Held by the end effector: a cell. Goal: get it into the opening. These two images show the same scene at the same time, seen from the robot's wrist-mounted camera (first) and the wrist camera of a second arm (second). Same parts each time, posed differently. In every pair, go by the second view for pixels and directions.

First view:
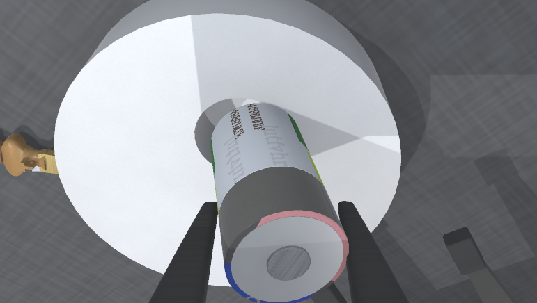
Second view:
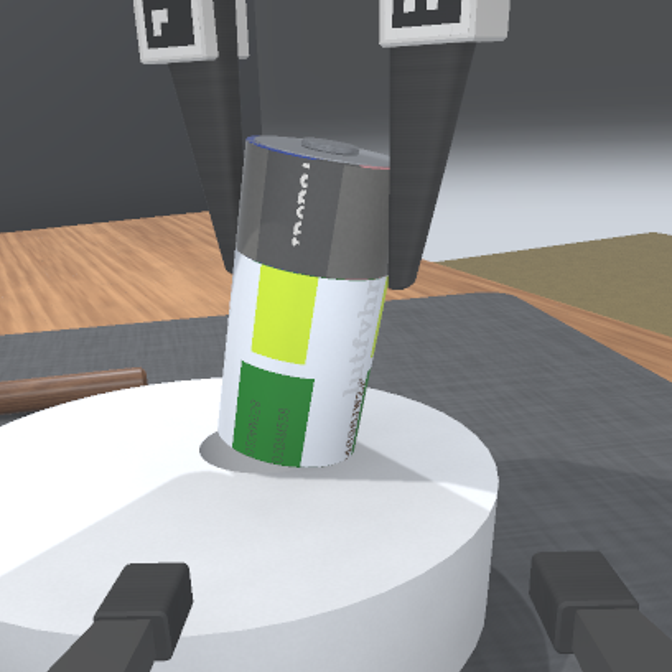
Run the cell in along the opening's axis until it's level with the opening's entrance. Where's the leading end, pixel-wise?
(287, 449)
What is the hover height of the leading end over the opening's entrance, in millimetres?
3.1

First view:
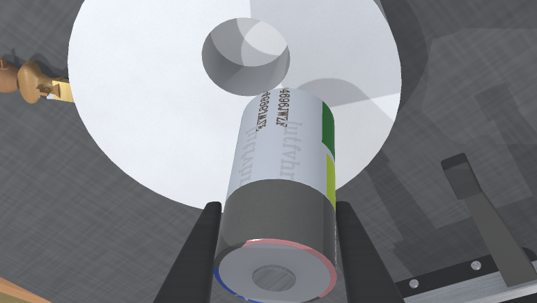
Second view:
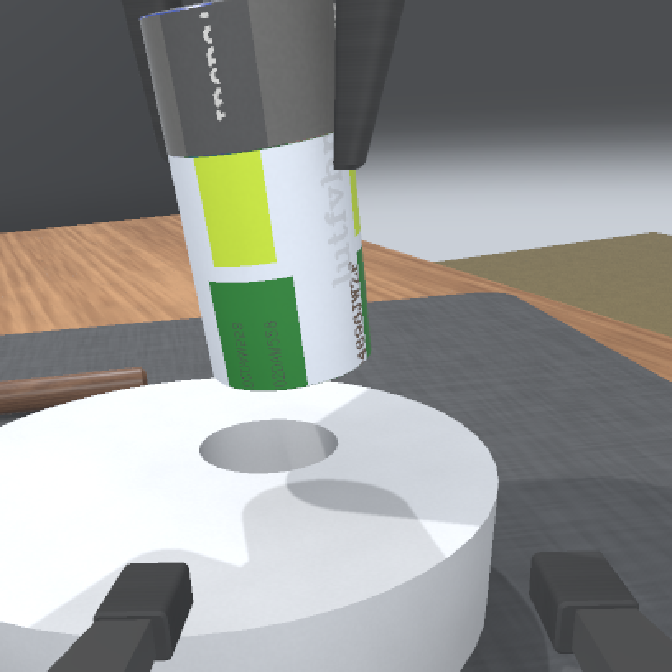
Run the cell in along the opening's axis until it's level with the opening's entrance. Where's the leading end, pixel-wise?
(297, 475)
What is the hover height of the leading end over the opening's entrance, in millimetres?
26.0

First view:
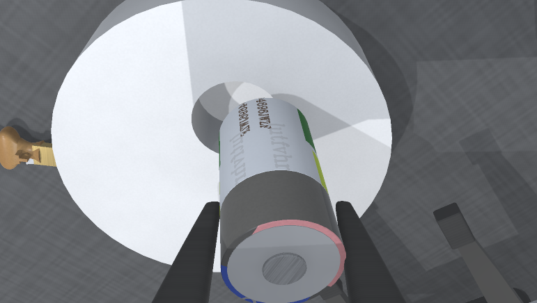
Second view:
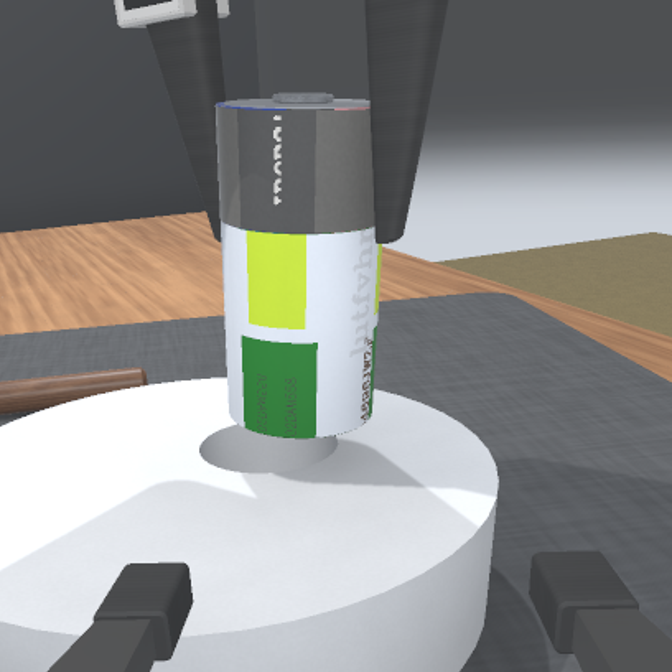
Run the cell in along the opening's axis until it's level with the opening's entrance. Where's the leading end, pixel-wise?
(302, 453)
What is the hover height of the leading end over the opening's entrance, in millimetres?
10.4
